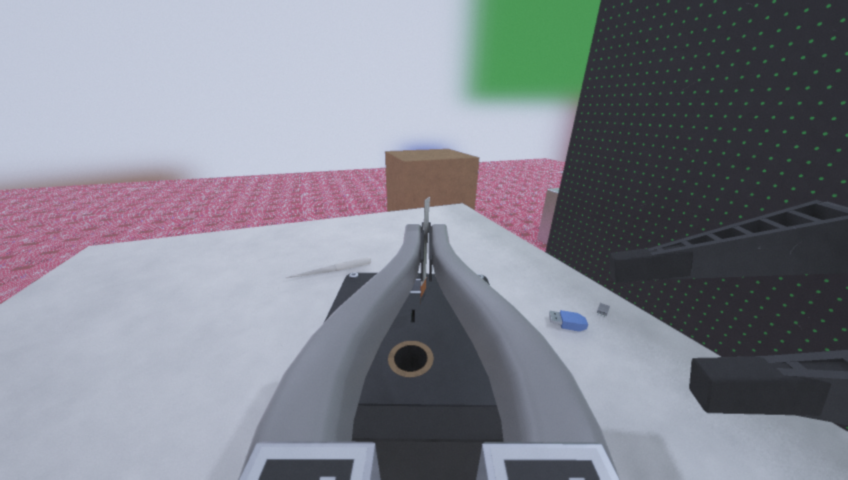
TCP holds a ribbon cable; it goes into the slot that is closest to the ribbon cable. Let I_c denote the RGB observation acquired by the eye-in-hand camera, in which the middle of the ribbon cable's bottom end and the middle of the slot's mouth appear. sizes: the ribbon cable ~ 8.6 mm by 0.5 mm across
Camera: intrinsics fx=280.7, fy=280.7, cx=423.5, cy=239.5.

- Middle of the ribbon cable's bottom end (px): (422, 299)
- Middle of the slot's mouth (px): (413, 315)
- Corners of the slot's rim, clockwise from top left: (412, 309), (415, 309), (414, 322), (411, 322)
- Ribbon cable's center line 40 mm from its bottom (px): (426, 220)
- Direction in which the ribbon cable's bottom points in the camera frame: [-0.04, 0.94, 0.33]
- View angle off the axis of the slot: 50°
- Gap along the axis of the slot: 10.5 mm
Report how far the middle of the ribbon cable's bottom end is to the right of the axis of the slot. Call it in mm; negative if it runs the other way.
4.7
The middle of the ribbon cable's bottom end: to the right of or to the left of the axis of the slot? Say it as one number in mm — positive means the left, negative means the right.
-4.7
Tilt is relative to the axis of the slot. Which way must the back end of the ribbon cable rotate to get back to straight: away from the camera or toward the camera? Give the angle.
Toward the camera, 5°
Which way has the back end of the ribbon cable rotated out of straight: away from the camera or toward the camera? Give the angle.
Away from the camera, 5°
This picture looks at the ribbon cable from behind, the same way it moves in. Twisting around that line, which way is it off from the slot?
Clockwise.
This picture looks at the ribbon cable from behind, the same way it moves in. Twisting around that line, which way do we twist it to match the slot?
Counterclockwise.
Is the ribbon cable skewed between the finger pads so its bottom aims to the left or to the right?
Left
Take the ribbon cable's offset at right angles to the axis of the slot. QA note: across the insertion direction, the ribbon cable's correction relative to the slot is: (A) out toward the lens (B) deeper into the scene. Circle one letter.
B
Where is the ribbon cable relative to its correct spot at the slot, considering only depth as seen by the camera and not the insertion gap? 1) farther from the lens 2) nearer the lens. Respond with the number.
2
